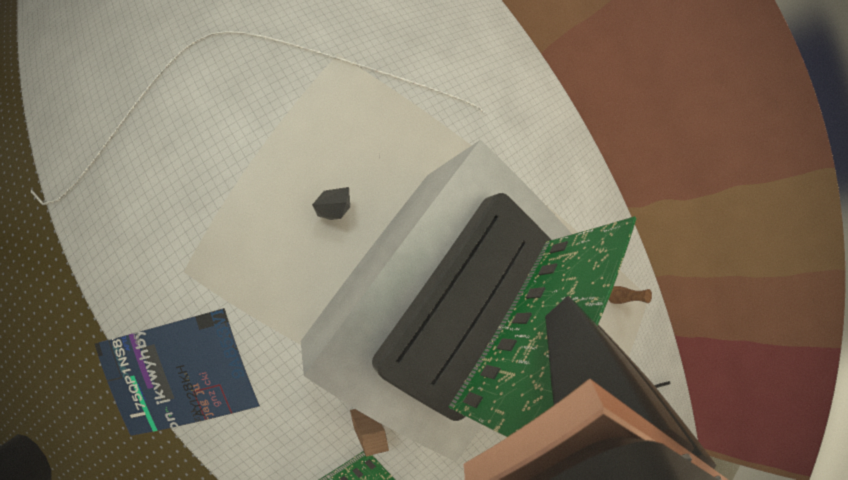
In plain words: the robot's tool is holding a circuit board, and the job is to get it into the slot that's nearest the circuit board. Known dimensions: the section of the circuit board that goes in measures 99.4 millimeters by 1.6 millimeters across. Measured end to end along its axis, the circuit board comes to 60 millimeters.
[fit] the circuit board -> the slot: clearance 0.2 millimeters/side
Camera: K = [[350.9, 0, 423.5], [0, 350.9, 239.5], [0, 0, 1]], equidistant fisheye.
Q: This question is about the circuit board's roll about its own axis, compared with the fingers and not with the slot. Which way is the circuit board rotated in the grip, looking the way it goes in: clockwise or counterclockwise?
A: clockwise
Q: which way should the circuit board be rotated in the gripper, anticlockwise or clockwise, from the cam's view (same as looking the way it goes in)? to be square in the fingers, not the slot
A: anticlockwise
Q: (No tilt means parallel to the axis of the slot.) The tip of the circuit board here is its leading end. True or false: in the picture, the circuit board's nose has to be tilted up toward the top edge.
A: True
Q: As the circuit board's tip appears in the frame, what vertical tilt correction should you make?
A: Tip tilted up
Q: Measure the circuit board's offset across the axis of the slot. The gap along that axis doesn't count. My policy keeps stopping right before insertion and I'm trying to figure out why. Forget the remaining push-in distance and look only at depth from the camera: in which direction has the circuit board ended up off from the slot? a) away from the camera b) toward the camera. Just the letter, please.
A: b
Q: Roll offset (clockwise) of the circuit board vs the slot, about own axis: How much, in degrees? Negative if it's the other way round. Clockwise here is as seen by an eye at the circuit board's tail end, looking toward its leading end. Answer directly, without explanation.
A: 2
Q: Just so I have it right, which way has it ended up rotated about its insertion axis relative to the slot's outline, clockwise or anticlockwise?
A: Clockwise
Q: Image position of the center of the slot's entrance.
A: (482, 310)
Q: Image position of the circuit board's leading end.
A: (504, 319)
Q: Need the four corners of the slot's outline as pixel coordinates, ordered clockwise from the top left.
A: (522, 243), (524, 245), (436, 382), (433, 380)
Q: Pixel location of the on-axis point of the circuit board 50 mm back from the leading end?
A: (580, 319)
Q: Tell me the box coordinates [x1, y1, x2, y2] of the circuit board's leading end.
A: [451, 245, 545, 403]
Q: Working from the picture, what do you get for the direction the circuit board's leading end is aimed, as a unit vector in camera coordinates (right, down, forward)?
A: [-0.37, 0.18, 0.91]
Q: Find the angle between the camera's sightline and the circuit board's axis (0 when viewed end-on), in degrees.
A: 35 deg
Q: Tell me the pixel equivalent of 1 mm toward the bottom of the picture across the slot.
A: 1.8
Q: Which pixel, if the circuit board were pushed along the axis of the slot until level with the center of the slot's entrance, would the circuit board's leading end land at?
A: (475, 312)
